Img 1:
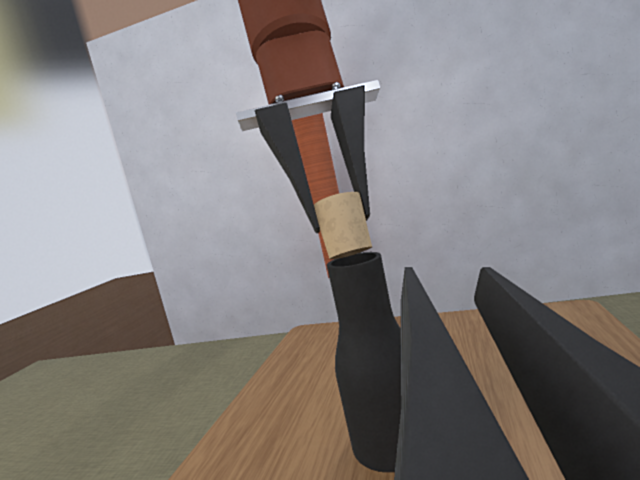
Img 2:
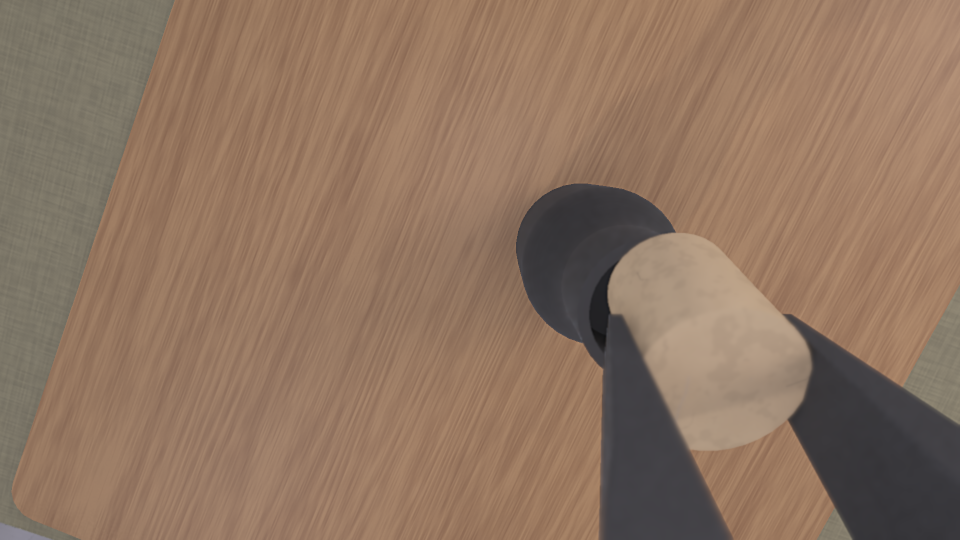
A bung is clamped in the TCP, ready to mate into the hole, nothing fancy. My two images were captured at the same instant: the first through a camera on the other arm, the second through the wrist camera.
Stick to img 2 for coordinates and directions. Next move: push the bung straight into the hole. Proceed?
Not yet. Swing the bung's rear end 18° toward the top of the picture, pivoting on its leading end. Shift the bung 1.7 mm to the left and 6.1 mm toward the bottom of the picture. Then push it straight in.
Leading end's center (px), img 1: (350, 253)
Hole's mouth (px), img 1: (353, 259)
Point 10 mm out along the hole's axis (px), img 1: (350, 242)
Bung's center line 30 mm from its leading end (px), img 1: (336, 203)
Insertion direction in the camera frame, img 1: [0.21, 0.96, 0.16]
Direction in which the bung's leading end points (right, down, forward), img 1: [0.26, 0.95, -0.16]
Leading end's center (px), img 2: (669, 289)
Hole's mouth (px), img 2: (653, 313)
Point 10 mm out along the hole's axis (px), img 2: (665, 324)
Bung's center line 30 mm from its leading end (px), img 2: (718, 378)
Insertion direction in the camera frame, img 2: [0.02, -0.15, 0.99]
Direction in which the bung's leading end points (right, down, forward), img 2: [0.00, -0.45, 0.89]
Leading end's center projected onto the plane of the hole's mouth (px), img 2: (662, 284)
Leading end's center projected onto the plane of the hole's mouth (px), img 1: (352, 262)
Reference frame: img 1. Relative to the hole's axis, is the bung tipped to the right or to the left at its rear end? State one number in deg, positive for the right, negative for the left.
-4
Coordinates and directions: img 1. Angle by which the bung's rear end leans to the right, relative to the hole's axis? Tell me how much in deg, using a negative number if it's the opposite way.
-4
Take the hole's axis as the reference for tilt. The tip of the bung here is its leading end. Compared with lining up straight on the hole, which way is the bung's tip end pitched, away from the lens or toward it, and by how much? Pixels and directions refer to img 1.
Toward the lens, 18°
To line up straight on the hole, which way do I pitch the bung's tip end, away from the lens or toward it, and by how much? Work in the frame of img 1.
Away from the lens, 18°
